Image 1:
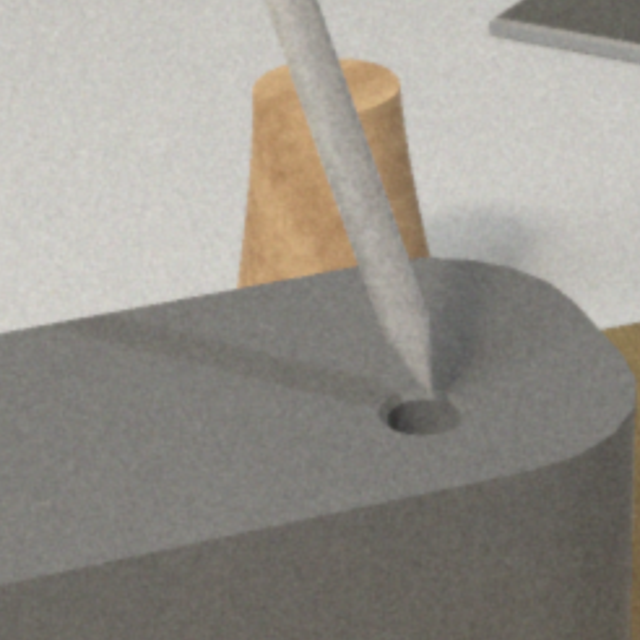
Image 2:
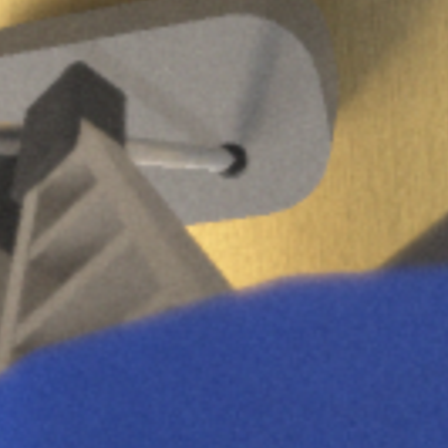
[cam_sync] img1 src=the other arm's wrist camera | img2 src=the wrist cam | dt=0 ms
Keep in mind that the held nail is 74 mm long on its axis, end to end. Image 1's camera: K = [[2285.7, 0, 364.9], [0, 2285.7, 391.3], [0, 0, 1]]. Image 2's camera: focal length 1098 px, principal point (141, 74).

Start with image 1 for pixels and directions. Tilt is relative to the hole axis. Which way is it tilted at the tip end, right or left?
right

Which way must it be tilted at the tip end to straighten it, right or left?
left

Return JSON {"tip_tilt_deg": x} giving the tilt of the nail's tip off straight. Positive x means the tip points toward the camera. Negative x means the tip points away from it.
{"tip_tilt_deg": 19}

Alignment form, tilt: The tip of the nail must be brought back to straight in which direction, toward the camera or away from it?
The tip must be brought back 19° away from the camera.

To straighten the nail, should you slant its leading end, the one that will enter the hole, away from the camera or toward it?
away
